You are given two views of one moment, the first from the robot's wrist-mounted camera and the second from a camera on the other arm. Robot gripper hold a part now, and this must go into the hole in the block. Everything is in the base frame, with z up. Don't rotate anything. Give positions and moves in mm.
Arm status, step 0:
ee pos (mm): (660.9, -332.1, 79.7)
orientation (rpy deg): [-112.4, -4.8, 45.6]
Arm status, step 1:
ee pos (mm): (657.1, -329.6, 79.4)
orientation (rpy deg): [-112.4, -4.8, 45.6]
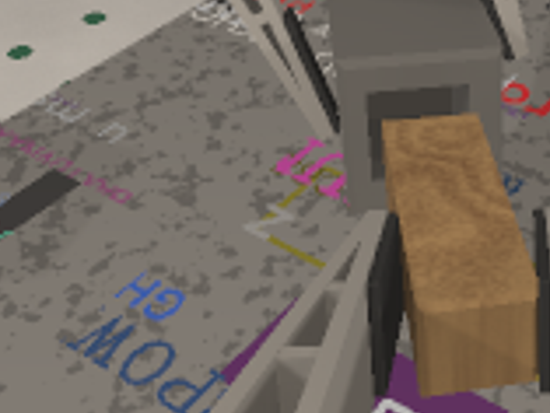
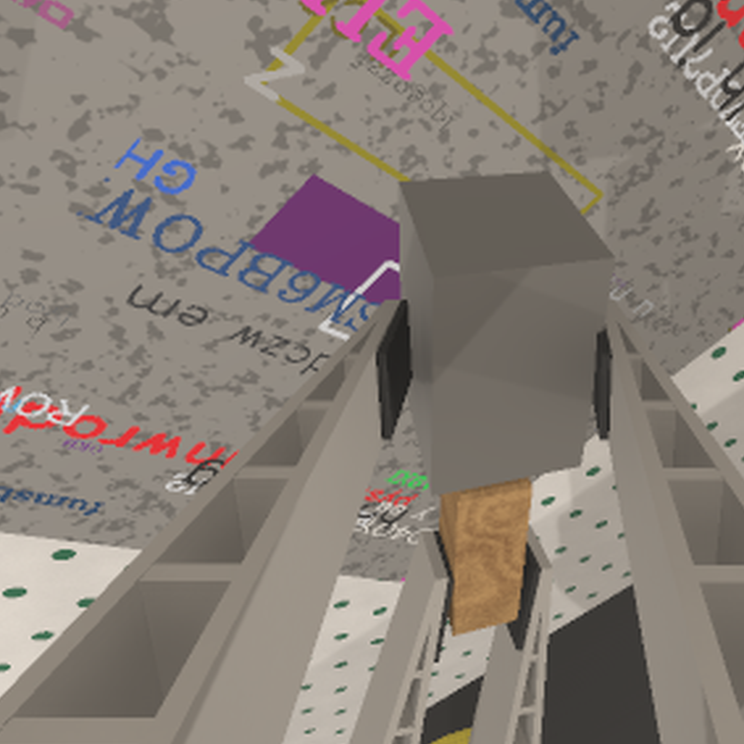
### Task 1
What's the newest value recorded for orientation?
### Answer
[-112.4, -4.8, 45.6]
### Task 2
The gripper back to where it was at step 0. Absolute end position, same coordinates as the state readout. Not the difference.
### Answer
(660.9, -332.1, 79.7)
